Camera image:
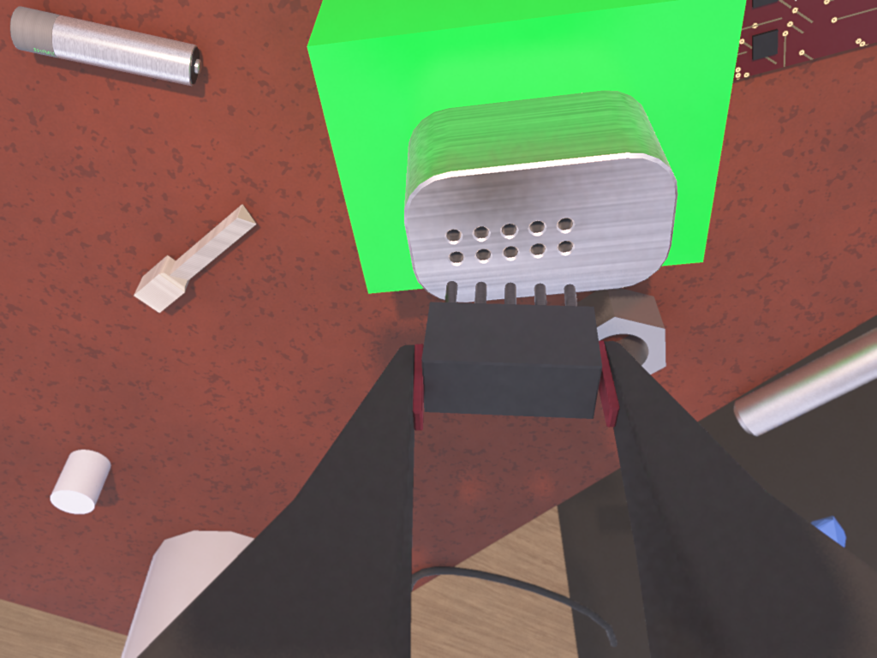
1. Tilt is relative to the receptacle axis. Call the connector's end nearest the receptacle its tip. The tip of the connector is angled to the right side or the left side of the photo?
It is angled to the right side.
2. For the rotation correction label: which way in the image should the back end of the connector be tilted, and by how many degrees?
Right, 3.9°
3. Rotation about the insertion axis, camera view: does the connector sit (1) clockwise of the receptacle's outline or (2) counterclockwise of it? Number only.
1
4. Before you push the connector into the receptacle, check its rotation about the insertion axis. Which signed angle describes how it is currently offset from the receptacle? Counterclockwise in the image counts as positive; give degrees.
-5.4°
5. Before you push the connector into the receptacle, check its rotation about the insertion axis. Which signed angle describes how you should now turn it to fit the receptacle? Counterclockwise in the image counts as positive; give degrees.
+5.4°
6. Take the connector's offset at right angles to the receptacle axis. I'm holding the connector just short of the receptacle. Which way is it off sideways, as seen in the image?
Left.
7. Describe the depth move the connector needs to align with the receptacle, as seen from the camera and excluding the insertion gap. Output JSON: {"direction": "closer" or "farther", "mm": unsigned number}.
{"direction": "closer", "mm": 3.8}
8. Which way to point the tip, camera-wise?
Toward the camera.
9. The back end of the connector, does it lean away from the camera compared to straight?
No
